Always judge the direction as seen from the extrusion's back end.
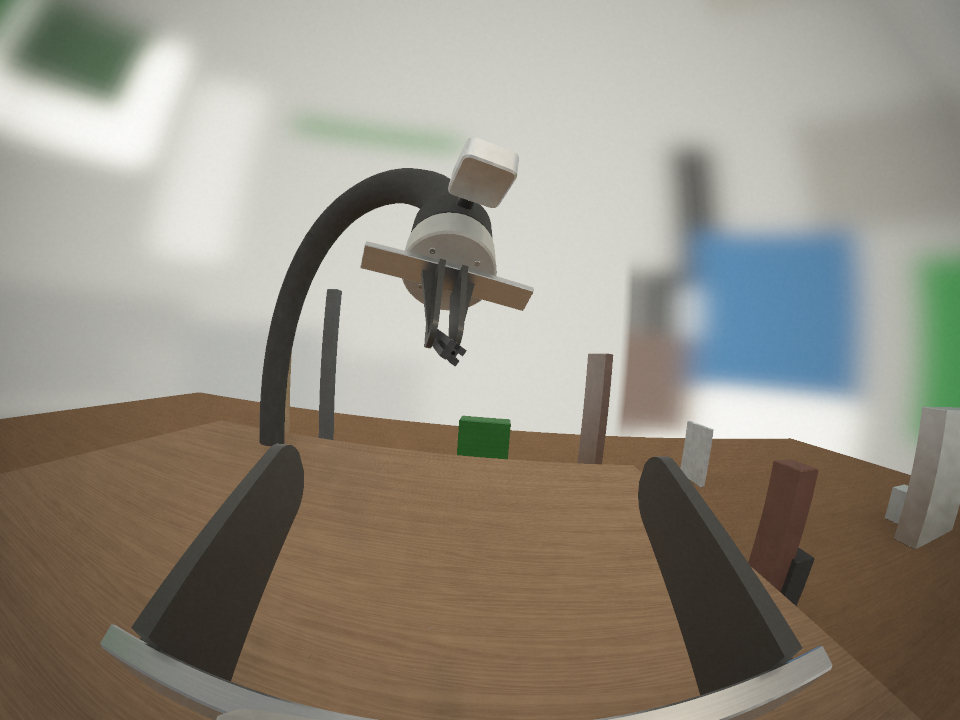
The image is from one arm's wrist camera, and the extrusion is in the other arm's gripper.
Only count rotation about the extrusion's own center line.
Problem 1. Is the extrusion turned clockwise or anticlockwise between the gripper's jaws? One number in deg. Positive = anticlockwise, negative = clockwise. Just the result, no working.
21
